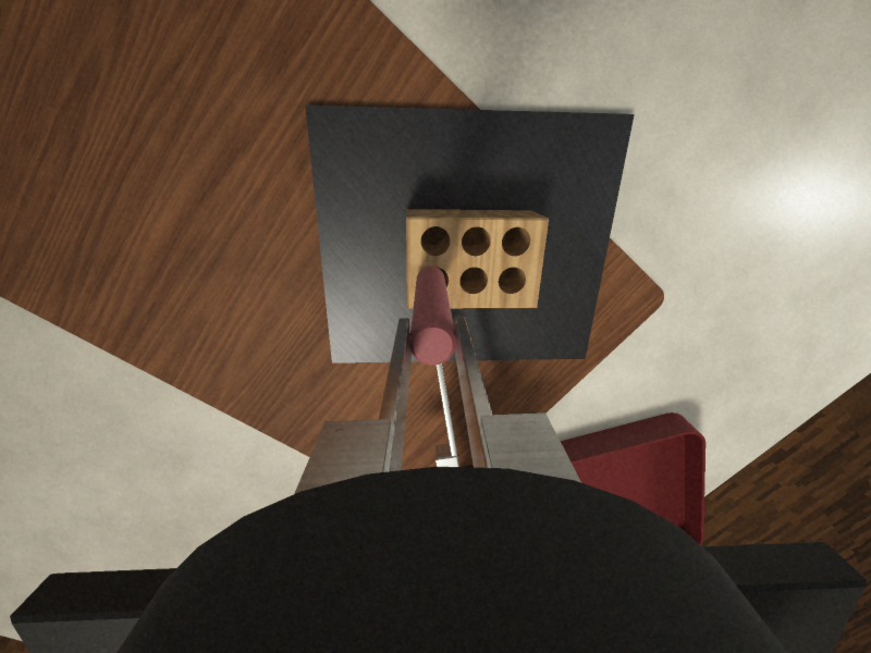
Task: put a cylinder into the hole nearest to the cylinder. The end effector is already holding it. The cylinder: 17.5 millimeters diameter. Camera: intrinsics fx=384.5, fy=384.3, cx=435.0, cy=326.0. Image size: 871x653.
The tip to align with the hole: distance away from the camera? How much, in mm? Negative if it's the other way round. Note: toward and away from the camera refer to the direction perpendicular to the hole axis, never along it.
2.3

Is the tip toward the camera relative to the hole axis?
Yes

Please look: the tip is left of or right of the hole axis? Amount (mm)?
Left, 2.4 mm

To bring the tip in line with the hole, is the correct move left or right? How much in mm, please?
Right, 2.4 mm

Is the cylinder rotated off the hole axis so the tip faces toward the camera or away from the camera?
Away

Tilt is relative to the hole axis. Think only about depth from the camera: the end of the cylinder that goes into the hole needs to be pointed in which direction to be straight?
Toward the camera

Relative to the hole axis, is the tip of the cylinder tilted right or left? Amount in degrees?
Right, 1.9 deg
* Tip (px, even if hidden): [430, 279]
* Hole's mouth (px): [434, 280]
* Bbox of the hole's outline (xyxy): [420, 267, 448, 294]
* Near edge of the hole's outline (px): [432, 267]
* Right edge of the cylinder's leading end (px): [441, 277]
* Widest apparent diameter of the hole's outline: 28 px
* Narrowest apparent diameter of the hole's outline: 27 px
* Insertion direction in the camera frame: [-0.07, -0.41, 0.91]
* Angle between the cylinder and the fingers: 0.0 deg
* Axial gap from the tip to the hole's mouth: 2.9 mm
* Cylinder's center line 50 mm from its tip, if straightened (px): [436, 308]
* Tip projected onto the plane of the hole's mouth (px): [430, 278]
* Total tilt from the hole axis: 4.4 deg
